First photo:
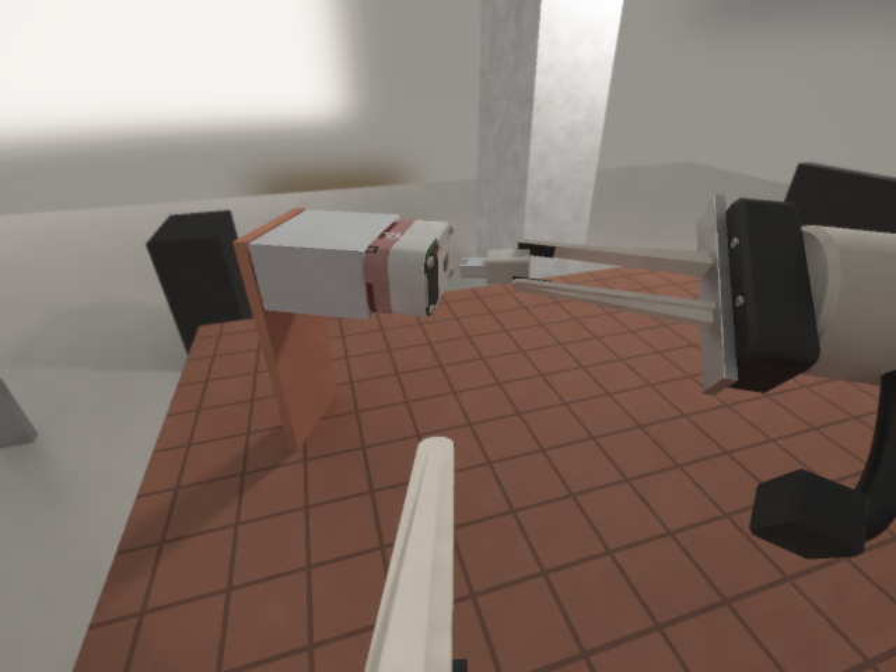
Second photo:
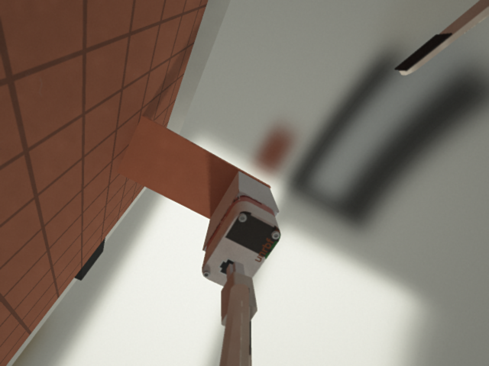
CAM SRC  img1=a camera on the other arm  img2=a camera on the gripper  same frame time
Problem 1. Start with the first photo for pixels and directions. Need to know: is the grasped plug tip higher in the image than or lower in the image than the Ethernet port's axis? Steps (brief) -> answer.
Tip at (461, 267), Ethernet port at (445, 261)
Gap along the axis ≈ 10.8 mm
Pushed straight in, it lands at (442, 265)
Its miss has a component of 4.1 px toward the bottom of the picture
Scale that way ≈ 1.72 px/mm
Offset = 4.1 / 1.72 = 2.4 mm
Answer: lower

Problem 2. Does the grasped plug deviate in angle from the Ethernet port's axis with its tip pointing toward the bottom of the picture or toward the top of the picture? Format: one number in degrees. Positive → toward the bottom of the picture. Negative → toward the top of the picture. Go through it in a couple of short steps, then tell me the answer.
Tip at (461, 267)
30 mm back along its center line: (513, 266)
If it were straight, that would be at (513, 270)
The difference has a component of 4.0 px toward the top of the picture
At about 1.81 px/mm, that's 4.0 / 1.81 = 2.2 mm
Its tail end leans asin(2.2 / 30) = 4° that way, so its tip points toward the bottom of the picture
Answer: 4

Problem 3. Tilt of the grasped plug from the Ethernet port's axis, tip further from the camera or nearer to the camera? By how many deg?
further, 2 degrees

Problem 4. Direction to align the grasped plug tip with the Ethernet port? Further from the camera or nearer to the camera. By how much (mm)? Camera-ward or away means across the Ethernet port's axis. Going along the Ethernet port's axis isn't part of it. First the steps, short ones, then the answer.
The first photo: tip at (461, 267), Ethernet port at (445, 261)
The second photo: tip at (235, 268), Ethernet port at (228, 267)
Let g be the gap along the axis, d the offset away from the first photo's camera, and s the offset downward in the first photo
s ≈ 2.4 mm
In the first photo it looks 9.0 mm out along the axis: 0.98 g + 0.2 d = 9.0
In the second photo it looks 4.7 mm across the axis (right is positive): -0.75 d - 0.66 s = 4.7
Solving: g = 10.9 mm, d = -8.4 mm
Answer: further, 8.4 mm
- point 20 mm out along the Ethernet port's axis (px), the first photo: (479, 264)
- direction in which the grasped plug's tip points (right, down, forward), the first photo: [-0.98, -0.03, 0.22]
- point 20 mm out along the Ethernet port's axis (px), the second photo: (227, 286)
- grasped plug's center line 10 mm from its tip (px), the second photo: (236, 279)
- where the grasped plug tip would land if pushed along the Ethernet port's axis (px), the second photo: (235, 259)
